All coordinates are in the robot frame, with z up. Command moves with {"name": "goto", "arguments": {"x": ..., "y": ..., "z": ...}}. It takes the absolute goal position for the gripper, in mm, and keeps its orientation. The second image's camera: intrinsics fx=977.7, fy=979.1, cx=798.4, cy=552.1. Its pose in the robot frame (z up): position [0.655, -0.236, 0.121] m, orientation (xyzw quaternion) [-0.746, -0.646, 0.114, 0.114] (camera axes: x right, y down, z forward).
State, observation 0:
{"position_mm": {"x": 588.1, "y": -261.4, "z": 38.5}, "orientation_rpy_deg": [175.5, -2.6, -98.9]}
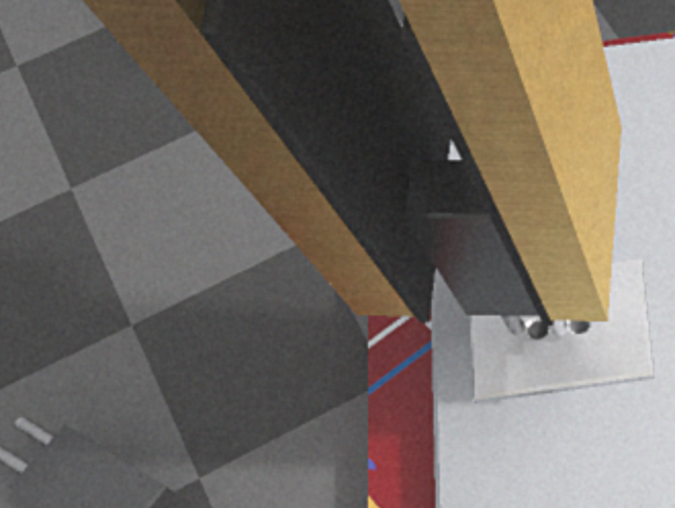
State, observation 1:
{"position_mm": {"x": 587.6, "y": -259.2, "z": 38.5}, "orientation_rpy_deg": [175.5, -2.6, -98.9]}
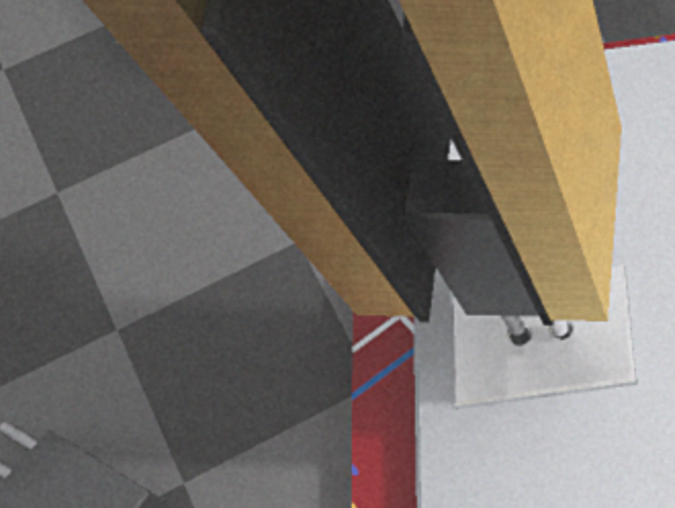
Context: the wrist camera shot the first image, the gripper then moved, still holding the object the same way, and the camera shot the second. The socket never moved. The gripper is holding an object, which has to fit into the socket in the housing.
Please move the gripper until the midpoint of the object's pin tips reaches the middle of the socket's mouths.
{"name": "goto", "arguments": {"x": 587.0, "y": -259.4, "z": 36.7}}
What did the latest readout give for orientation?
[175.5, -2.6, -98.9]
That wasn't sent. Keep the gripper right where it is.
{"name": "goto", "arguments": {"x": 587.6, "y": -259.2, "z": 38.5}}
